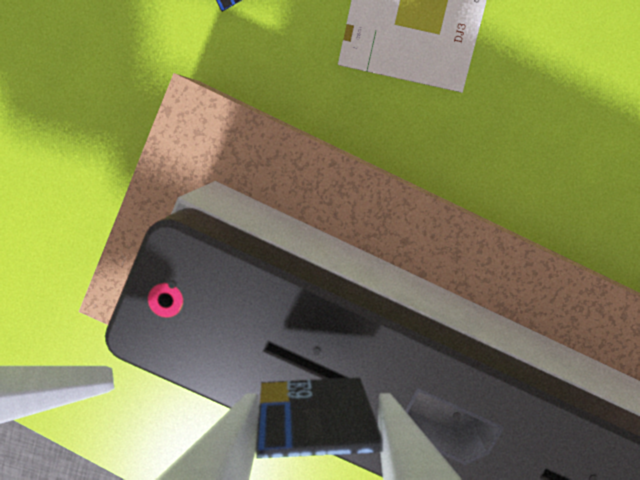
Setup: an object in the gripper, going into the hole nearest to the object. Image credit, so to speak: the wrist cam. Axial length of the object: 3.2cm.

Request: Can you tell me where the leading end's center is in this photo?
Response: (311, 383)

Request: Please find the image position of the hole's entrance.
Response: (309, 365)

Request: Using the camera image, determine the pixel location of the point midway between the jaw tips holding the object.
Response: (318, 412)

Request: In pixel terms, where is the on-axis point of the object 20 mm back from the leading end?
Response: (316, 421)

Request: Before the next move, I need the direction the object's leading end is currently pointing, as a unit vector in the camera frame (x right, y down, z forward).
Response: [-0.07, -0.14, 0.99]

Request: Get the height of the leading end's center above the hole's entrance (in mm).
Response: 11

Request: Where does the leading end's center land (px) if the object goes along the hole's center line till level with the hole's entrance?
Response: (313, 364)

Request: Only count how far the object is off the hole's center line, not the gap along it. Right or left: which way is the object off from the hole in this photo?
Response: It's off to the right.

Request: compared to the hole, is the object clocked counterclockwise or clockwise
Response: counterclockwise

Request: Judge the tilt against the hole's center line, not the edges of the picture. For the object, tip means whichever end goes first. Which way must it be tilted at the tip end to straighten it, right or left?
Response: right

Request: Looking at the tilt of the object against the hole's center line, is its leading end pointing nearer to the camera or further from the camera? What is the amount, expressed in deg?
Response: 4° further

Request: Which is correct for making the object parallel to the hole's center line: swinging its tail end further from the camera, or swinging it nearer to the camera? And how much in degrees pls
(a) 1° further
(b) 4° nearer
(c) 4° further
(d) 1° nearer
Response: c

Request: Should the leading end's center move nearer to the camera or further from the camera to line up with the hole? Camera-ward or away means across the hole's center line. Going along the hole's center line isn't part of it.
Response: further
